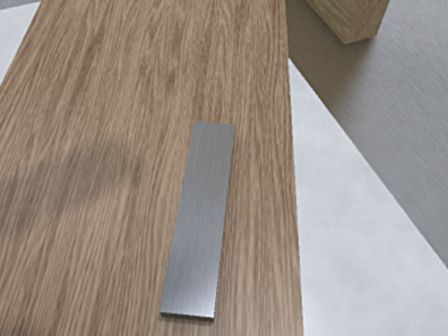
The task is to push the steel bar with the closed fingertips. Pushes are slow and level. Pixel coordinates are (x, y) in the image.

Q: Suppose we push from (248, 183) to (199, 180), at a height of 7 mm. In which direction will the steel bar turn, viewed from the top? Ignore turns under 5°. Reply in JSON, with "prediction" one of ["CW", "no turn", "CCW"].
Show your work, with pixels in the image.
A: In the image, it goes mostly left.
The center of mass is at (202, 209).
The push's line passes above the center of mass.
Pushing left, above the center of mass, turns it counterclockwise.
Answer: {"prediction": "CCW"}
